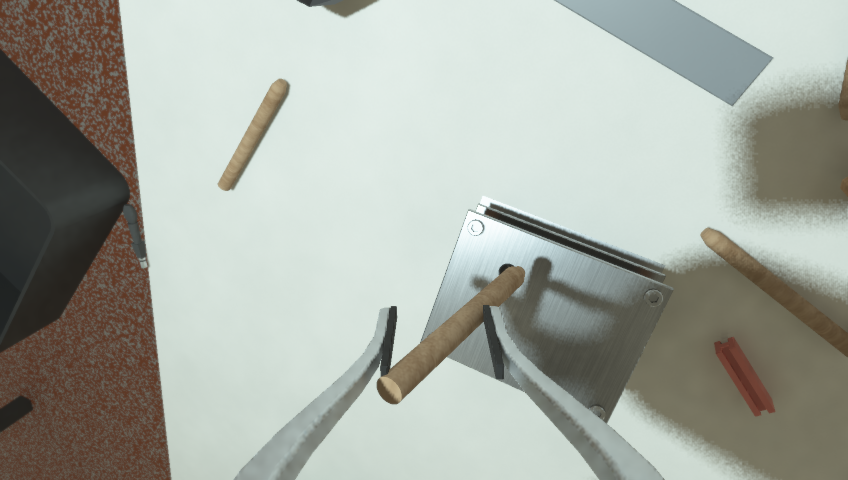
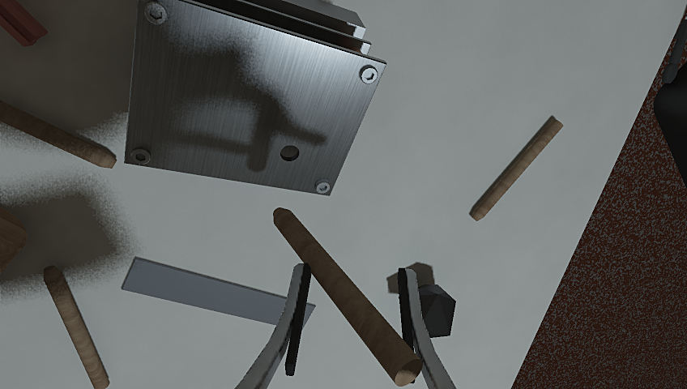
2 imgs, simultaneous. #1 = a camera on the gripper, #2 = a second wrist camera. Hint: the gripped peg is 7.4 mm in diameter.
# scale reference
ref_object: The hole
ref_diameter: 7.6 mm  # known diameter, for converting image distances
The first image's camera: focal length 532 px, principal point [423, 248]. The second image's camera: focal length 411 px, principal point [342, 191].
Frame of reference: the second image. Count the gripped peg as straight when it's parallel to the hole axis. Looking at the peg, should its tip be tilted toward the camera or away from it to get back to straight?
toward

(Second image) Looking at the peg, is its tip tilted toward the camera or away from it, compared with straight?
away

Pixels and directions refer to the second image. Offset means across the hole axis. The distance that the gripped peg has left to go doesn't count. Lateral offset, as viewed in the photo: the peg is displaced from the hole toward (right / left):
Left

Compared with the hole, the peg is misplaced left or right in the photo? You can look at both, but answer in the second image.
Left

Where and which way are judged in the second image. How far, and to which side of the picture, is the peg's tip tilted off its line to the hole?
17° to the left

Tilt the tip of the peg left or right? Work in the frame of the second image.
Right

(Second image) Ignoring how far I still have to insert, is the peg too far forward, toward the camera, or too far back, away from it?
It's too far back.

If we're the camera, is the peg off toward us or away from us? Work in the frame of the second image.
away from us
